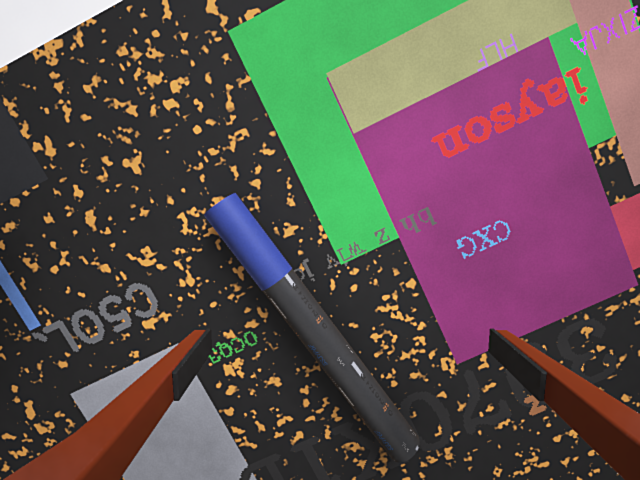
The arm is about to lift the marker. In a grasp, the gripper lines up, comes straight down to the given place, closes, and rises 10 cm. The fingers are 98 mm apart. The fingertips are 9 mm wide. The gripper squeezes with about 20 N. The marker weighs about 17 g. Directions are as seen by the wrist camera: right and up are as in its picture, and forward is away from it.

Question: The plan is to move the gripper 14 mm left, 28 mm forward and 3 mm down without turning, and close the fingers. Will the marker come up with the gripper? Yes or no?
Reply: No

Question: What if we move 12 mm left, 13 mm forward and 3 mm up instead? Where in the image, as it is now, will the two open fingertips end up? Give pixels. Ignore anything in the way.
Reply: (192, 323) and (442, 323)

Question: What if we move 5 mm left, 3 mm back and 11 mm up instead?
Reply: (193, 311) and (477, 311)
